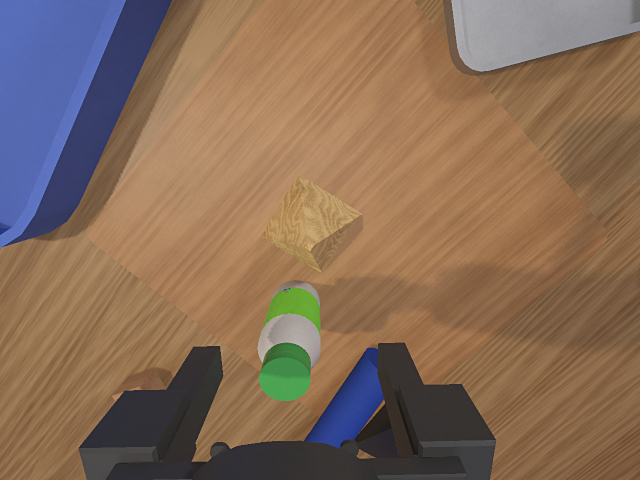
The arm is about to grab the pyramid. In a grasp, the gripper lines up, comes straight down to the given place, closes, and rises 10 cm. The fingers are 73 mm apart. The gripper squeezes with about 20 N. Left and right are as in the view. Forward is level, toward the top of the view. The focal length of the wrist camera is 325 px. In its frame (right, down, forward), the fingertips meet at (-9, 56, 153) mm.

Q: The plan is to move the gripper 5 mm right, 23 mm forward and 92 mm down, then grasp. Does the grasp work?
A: No.

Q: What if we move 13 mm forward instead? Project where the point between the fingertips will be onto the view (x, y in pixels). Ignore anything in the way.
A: (299, 333)

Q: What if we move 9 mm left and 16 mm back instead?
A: (281, 386)

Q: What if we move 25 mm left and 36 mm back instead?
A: (250, 421)

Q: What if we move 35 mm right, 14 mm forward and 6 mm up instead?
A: (377, 338)

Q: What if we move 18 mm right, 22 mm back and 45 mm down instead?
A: (333, 344)

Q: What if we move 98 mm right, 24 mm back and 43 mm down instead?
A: (462, 347)

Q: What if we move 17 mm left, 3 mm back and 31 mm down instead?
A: (273, 330)

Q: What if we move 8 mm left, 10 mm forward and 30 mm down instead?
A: (287, 308)
